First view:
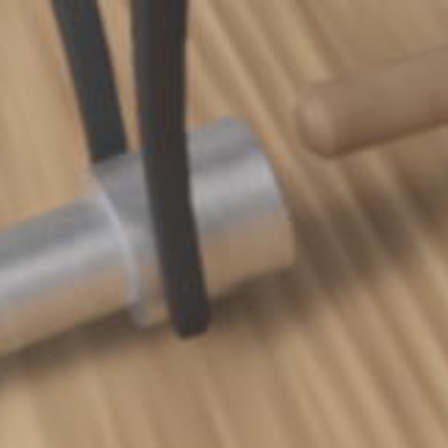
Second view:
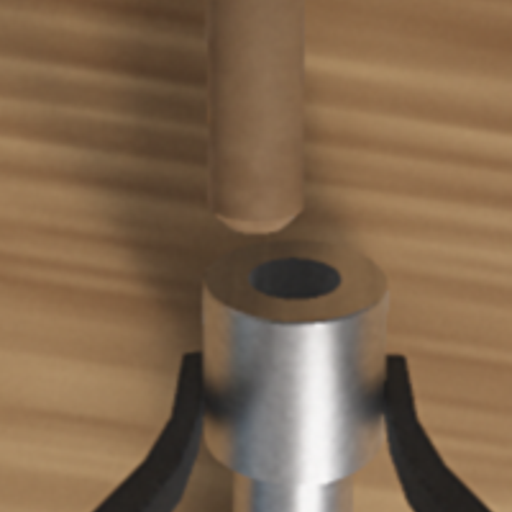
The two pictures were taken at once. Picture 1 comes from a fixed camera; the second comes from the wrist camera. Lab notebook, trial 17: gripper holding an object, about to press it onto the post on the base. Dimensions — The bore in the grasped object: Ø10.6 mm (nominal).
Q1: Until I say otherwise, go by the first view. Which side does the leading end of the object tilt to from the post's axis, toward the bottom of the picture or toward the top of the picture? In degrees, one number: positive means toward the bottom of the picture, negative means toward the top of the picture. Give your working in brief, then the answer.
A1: Leading end at (260, 191)
30 mm back along its center line: (39, 277)
If it were straight, that would be at (35, 258)
The difference has a component of 19.3 px toward the bottom of the picture
At about 8.16 px/mm, that's 19.3 / 8.16 = 2.4 mm
Its back end leans asin(2.4 / 30) = 5° that way, so its leading end points toward the top of the picture
Answer: -5

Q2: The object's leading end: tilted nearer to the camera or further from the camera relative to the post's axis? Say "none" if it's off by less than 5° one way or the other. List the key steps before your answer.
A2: If it were straight, the object would be seen about 74° from end-on
It's seen about 76° from end-on
Its back end leans 76 - 74 = 2° further from the camera, so its leading end points nearer to the camera
Answer: none

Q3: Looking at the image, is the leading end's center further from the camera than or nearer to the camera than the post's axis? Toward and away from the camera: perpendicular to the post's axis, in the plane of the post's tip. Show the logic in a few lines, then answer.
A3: The first view: leading end at (260, 191), post at (302, 127)
The second view: leading end at (295, 278), post at (256, 223)
Let g be the gap along the axis, d the offset away from the first view's camera, and s the offset downward in the first view
s ≈ 6.3 mm
In the first view it looks 7.3 mm out along the axis: 0.95 g + 0.3 d = 7.3
In the second view it looks 4.3 mm across the axis (right is positive): -0.88 d + 0.47 s = 4.3
Solving: g = 8.2 mm, d = -1.5 mm
Answer: nearer

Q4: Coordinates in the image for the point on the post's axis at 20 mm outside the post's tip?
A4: (156, 169)

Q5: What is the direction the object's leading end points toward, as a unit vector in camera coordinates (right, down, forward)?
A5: [0.90, -0.35, 0.27]

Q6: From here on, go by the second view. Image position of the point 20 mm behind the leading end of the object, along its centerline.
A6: (293, 430)

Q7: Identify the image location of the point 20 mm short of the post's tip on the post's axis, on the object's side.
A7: (257, 393)

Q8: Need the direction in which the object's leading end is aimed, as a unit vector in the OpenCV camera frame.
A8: [-0.01, -0.94, -0.34]

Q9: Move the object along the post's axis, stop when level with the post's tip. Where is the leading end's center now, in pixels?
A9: (295, 209)

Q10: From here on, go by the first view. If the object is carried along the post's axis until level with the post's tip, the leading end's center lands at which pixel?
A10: (320, 173)
